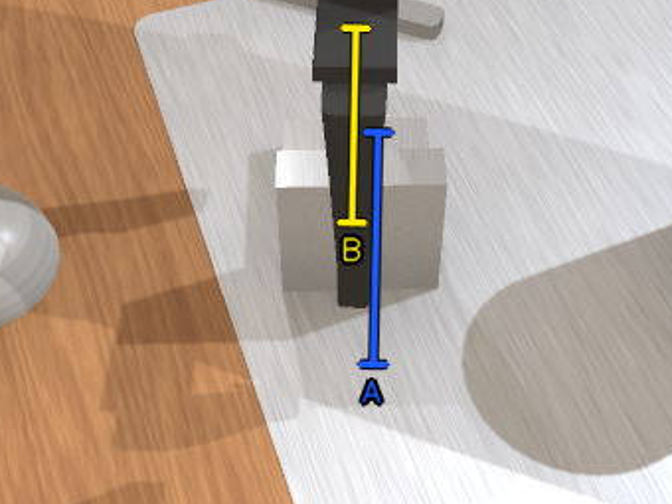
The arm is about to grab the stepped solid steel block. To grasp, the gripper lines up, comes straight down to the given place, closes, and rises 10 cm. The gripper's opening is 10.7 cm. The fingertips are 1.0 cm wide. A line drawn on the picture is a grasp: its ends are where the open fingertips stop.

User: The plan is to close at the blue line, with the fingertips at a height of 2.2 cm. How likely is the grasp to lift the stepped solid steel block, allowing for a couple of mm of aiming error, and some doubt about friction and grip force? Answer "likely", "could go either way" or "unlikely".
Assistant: likely
